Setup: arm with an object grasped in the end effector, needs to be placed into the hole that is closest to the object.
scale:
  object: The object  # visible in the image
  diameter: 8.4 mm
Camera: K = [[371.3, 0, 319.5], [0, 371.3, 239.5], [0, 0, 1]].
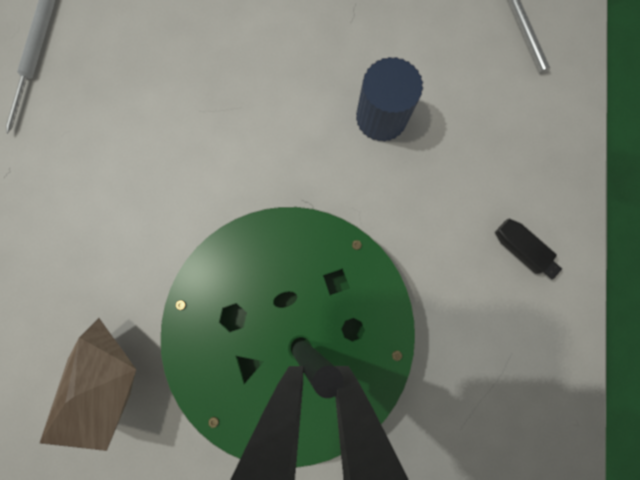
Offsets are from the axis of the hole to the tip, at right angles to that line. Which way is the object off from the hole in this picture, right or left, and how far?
Right, 1.2 mm
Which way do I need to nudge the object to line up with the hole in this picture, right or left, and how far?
Left, 1.2 mm
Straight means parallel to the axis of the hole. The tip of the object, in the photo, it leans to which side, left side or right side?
left
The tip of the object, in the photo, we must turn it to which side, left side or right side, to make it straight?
right
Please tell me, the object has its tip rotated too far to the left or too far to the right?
Too far to the left.
